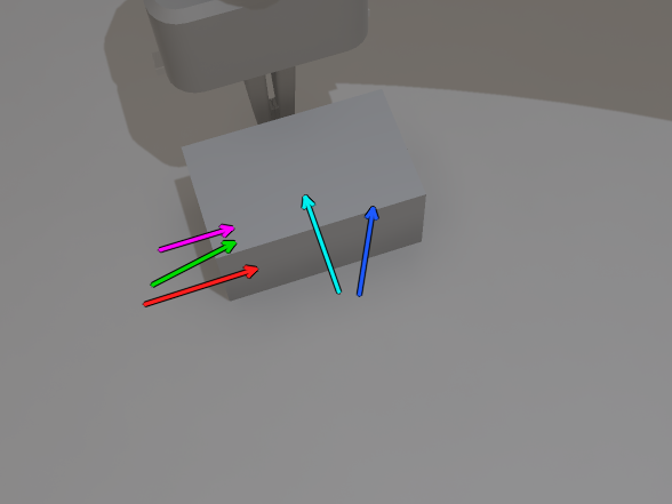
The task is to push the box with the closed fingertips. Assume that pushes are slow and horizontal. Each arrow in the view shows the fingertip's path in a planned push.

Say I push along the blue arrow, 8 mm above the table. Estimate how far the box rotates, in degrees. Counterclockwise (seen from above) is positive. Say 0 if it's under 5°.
27
